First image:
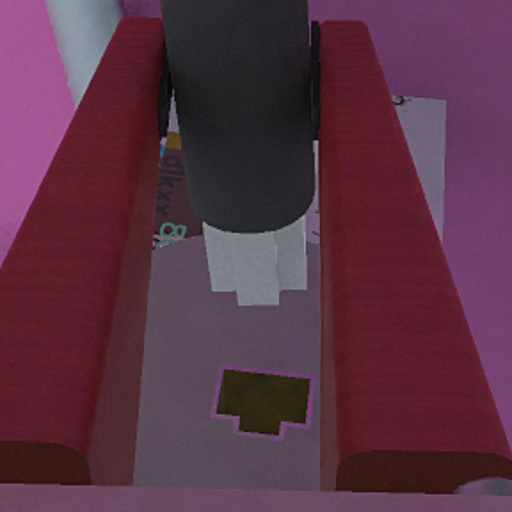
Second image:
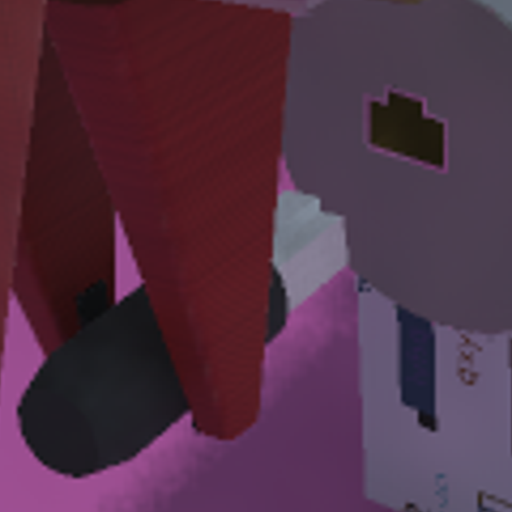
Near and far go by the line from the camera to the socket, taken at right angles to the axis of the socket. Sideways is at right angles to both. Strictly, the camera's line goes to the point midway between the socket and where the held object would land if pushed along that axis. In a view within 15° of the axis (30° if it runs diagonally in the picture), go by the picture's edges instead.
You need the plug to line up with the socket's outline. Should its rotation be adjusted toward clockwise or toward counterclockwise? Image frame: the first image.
It should be adjusted toward clockwise.
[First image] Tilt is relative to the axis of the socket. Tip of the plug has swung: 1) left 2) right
2
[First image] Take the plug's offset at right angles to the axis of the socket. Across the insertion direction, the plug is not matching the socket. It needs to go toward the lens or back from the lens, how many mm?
Toward the lens, 3.1 mm.
